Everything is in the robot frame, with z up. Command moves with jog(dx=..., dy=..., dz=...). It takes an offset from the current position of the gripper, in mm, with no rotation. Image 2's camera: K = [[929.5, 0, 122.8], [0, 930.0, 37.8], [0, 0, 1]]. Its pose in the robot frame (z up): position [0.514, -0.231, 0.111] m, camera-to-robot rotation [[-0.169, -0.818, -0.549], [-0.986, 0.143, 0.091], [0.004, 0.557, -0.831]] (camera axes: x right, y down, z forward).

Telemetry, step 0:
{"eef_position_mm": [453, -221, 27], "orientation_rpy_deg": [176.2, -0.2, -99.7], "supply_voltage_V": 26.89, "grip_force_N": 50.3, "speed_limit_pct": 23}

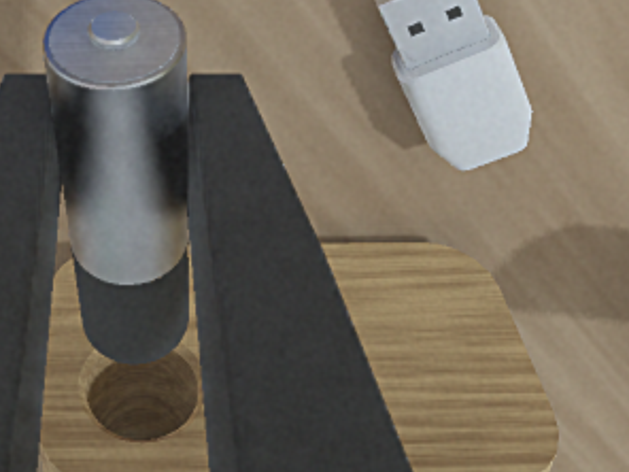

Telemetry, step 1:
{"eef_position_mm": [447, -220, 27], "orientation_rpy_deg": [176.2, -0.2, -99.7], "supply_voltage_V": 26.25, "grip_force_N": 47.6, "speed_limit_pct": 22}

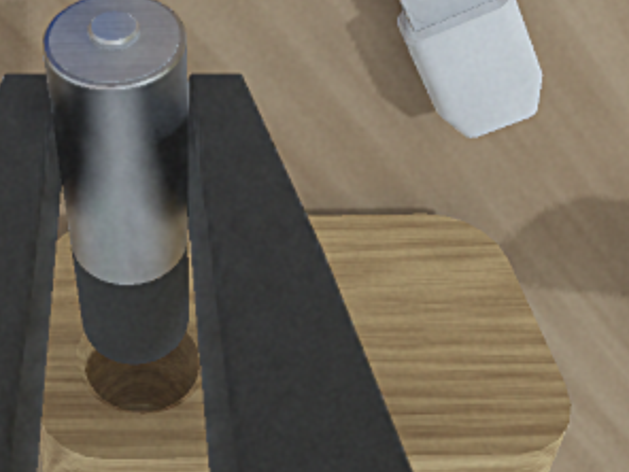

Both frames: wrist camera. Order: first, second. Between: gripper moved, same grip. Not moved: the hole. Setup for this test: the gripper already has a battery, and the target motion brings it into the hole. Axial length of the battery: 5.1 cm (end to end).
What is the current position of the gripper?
[447, -220, 27]

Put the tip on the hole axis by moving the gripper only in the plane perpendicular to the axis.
jog(dx=0, dy=-1, dz=0)

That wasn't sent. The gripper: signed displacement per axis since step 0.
[-6, 1, 0]

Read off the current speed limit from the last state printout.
22%
